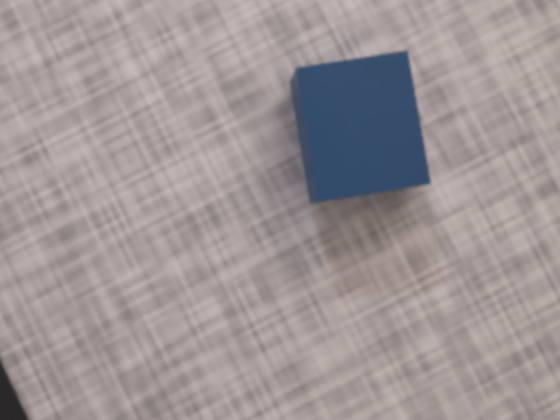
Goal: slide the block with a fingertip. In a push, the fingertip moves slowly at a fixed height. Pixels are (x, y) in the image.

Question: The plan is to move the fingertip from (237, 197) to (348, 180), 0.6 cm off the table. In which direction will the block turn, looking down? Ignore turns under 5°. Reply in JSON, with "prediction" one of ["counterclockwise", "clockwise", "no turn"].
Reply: {"prediction": "counterclockwise"}

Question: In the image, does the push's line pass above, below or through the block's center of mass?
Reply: Below it

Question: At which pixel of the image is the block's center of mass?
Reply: (356, 130)

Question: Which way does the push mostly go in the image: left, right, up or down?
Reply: right
